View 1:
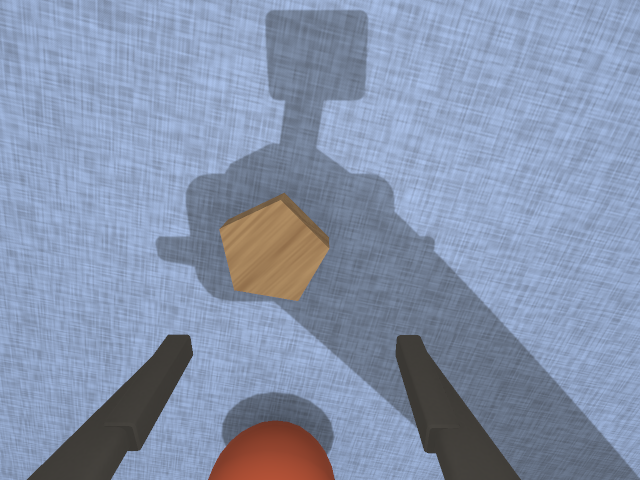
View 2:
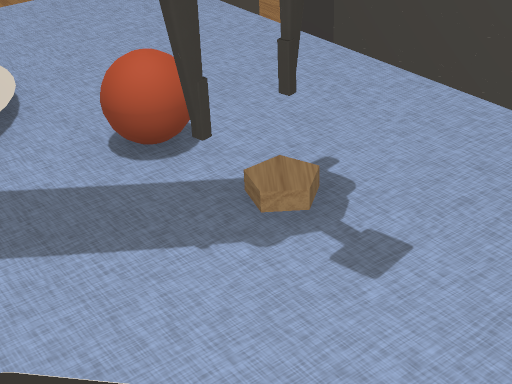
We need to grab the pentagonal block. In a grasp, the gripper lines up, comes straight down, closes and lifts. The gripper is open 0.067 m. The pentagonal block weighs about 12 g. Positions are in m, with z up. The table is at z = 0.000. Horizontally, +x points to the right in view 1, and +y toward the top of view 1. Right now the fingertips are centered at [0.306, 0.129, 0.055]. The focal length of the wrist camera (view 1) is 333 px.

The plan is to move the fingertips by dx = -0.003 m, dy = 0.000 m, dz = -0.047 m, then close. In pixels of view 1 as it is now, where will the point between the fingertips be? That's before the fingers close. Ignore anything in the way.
[295, 280]

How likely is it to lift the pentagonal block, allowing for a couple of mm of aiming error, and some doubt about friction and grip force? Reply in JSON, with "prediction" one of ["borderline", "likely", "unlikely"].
{"prediction": "likely"}

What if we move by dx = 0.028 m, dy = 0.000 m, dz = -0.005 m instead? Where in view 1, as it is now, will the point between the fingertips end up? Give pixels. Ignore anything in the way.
[377, 337]

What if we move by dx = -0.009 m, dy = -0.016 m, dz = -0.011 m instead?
[273, 362]

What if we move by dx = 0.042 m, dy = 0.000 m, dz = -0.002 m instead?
[418, 342]

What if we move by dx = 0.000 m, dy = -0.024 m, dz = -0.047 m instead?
[303, 324]

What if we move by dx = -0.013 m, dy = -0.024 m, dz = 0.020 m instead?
[244, 456]

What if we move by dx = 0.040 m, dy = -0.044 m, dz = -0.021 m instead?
[393, 400]

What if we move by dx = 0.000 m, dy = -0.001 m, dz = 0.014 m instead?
[289, 378]
